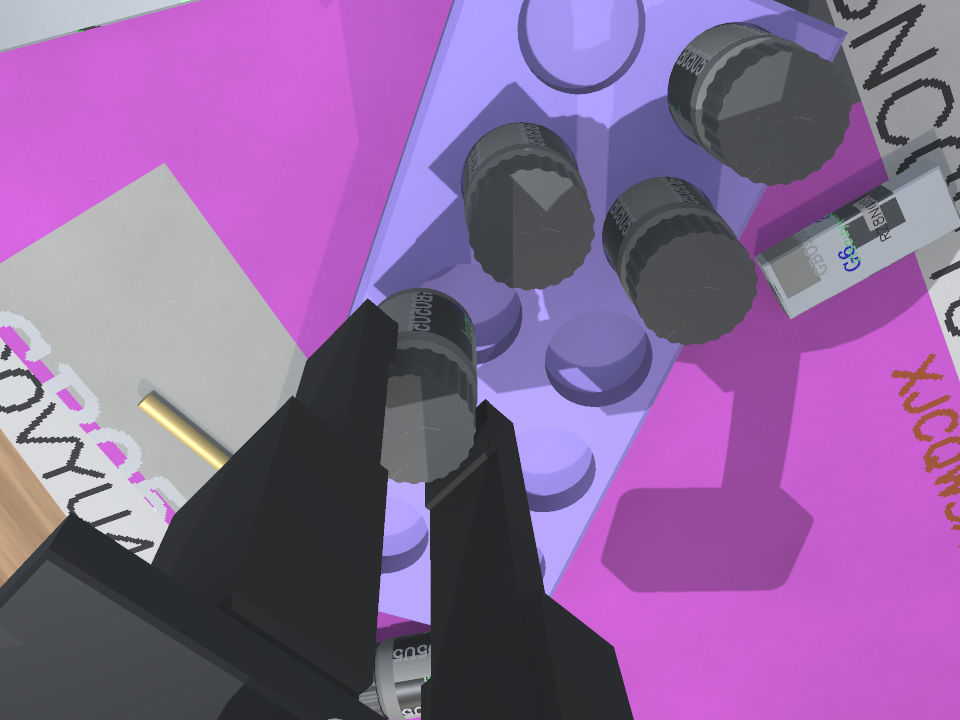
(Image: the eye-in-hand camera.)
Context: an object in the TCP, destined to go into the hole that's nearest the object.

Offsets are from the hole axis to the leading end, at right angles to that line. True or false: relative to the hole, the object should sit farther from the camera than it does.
False
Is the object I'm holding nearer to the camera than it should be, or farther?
It's farther than it should be.
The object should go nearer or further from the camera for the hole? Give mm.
Nearer, 1.4 mm.
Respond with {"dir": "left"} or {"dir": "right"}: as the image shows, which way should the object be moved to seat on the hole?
{"dir": "right"}
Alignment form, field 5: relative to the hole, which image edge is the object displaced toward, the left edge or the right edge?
Left edge
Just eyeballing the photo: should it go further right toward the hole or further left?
It should go further right.
